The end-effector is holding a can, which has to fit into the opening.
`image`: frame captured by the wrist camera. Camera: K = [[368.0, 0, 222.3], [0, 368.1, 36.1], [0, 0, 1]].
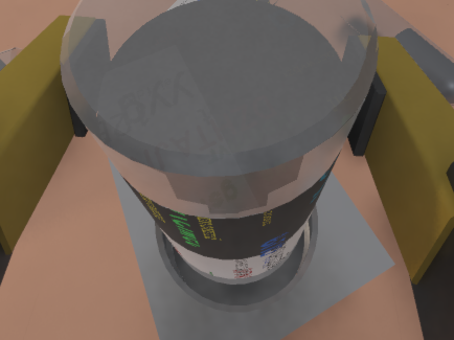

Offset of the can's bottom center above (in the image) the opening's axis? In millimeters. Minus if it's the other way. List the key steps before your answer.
Bottom at (234, 204), opening at (235, 211)
Gap along the axis ≈ 7.3 mm
Pushed straight in, it lands at (234, 209)
Its miss has a component of 1.7 px up in the image
Scale that way ≈ 2.68 px/mm
Offset = 1.7 / 2.68 = 0.6 mm
Answer: 0.6

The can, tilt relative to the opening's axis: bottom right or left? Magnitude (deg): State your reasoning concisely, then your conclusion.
Bottom at (234, 204)
50 mm back along its center line: (229, 151)
If it were straight, that would be at (229, 151)
The difference has a component of 0.0 px left
At about 3.57 px/mm, that's 0.0 / 3.57 = 0.0 mm
Its top leans asin(0.0 / 50) = 0° that way
Answer: 0°

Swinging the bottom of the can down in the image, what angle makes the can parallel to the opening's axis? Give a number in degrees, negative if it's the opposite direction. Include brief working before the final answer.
Bottom at (234, 204)
50 mm back along its center line: (229, 151)
If it were straight, that would be at (229, 151)
The difference has a component of 0.0 px down in the image
At about 3.45 px/mm, that's 0.0 / 3.45 = 0.0 mm
Its top leans asin(0.0 / 50) = 0° that way
Answer: 0

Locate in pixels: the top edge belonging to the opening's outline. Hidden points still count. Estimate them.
(234, 140)

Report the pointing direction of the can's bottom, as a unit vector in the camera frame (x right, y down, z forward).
[0.05, 0.64, 0.76]
